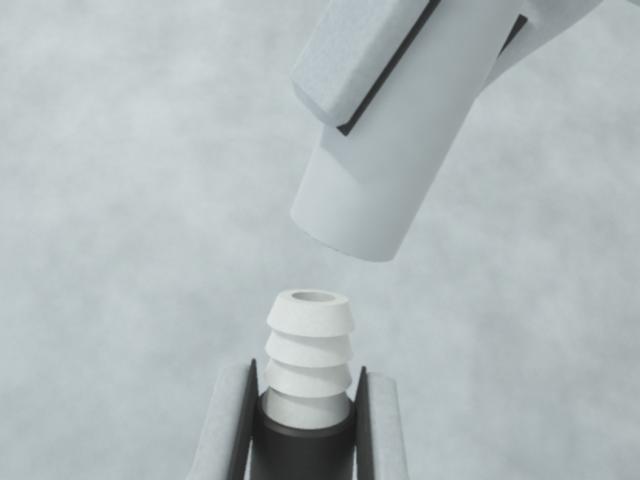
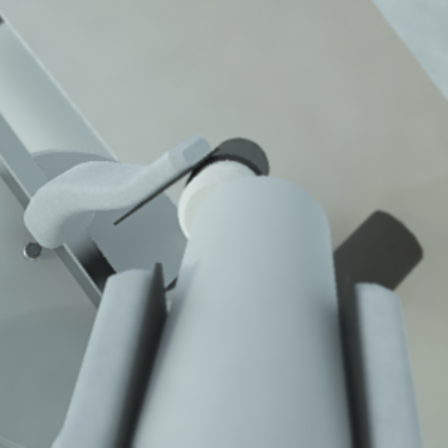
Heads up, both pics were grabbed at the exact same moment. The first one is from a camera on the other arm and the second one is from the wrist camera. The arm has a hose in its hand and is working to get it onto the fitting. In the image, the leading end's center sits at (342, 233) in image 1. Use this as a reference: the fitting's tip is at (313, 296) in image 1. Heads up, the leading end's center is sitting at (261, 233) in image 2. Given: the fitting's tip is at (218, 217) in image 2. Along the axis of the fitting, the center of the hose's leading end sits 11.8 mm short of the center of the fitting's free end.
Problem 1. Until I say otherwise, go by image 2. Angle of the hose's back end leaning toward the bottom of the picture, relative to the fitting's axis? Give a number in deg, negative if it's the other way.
24
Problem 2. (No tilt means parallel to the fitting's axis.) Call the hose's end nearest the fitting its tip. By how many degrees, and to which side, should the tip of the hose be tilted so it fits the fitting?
2° to the left
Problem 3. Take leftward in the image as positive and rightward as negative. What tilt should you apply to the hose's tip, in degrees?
2°
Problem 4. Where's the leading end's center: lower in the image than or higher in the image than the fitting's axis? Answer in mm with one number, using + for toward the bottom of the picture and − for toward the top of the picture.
0.2
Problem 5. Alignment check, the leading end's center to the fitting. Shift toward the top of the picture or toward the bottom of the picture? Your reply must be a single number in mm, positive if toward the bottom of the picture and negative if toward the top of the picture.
-0.2
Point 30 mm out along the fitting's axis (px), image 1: (325, 132)
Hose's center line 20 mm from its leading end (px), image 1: (385, 137)
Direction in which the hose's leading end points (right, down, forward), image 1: [-0.37, 0.87, 0.33]
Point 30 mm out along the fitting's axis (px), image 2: (198, 265)
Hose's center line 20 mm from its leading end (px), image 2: (253, 329)
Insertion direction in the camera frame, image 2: [-0.01, 0.02, 1.00]
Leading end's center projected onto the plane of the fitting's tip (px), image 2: (261, 217)
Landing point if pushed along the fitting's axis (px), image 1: (338, 291)
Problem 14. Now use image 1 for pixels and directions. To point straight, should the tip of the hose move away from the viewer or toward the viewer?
toward
